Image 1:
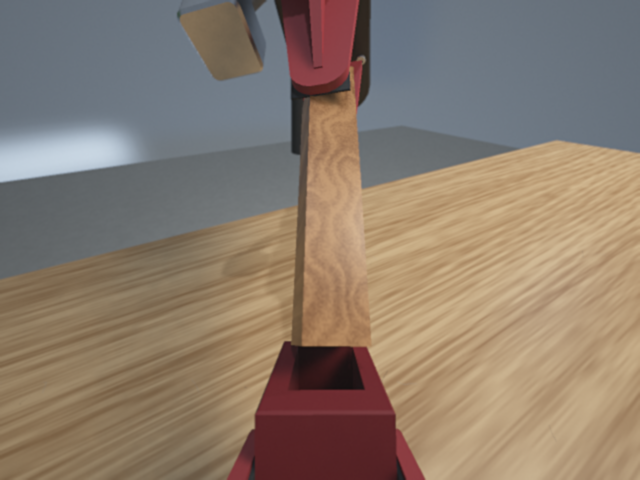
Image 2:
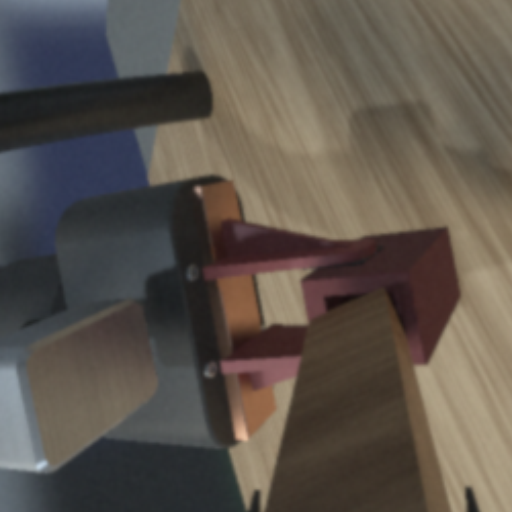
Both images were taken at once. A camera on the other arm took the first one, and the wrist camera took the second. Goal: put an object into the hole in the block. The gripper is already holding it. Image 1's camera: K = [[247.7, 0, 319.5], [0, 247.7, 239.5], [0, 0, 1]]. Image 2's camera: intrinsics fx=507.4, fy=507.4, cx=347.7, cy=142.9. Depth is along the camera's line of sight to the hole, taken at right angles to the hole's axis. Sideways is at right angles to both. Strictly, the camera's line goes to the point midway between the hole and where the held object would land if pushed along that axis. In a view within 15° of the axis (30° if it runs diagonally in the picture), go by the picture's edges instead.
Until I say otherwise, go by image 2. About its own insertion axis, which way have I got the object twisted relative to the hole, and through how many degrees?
Counterclockwise, through 12.8 degrees.
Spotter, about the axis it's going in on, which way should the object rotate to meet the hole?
Clockwise
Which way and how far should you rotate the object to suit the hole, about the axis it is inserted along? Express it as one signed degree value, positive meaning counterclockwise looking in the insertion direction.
-12.8°
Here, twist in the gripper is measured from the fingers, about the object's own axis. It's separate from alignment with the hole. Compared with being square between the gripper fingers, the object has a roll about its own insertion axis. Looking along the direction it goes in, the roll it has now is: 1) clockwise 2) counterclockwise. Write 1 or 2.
2
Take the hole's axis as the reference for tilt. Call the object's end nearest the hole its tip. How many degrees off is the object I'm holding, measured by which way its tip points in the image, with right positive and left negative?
-14.5°
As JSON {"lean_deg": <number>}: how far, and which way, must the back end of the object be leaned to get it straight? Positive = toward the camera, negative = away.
{"lean_deg": -16.3}
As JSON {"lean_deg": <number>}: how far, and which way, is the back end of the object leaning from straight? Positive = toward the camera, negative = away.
{"lean_deg": 16.3}
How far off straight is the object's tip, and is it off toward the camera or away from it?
16.3°, away from the camera
